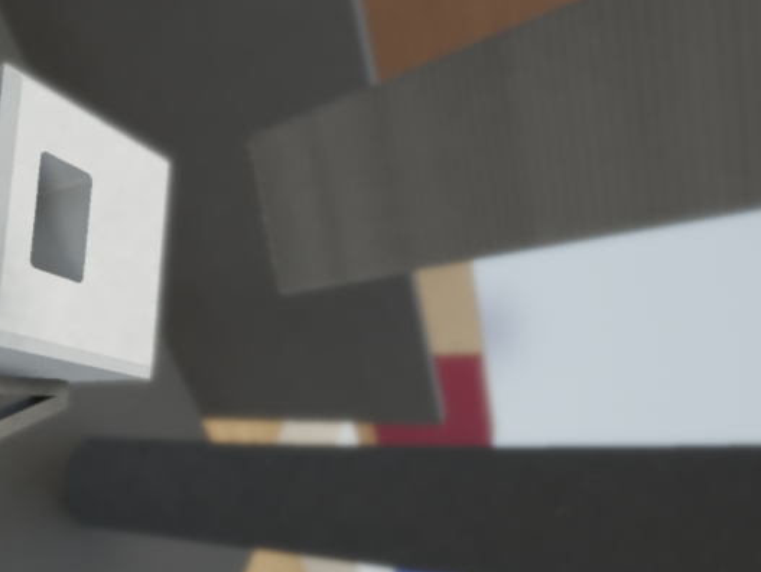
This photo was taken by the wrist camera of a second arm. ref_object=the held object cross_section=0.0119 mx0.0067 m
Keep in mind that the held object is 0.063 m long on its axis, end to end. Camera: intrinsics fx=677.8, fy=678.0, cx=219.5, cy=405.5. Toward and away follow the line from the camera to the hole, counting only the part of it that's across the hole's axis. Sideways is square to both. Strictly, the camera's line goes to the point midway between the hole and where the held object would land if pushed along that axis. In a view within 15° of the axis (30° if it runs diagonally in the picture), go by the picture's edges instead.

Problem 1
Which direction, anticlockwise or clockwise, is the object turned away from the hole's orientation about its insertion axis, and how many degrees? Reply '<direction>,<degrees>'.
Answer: anticlockwise,24
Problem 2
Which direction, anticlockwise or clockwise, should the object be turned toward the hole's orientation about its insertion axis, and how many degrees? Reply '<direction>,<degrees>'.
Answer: clockwise,24
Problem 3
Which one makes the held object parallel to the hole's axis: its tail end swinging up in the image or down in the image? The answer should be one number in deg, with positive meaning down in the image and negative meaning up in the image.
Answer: 4
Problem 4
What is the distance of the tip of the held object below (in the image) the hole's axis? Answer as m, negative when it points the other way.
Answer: 0.0040
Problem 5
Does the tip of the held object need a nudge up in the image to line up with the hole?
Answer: yes
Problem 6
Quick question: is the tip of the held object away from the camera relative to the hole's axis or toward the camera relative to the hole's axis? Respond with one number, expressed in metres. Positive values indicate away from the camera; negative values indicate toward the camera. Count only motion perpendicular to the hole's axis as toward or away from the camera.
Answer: -0.0018
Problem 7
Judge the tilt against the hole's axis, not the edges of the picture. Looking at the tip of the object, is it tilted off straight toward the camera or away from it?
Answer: Away
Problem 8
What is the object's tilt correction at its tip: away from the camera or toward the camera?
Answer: The tip needs 8° toward the camera.
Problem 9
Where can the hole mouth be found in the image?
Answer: (62, 218)
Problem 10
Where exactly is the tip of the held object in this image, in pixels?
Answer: (285, 214)
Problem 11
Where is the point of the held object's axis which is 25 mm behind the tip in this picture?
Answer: (649, 110)
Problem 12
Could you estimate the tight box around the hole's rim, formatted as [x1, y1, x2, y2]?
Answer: [29, 148, 93, 284]
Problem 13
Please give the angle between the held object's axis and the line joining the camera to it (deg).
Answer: 51°
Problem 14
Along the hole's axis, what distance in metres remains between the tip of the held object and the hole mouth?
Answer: 0.0274 m
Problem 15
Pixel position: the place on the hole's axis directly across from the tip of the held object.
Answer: (287, 160)
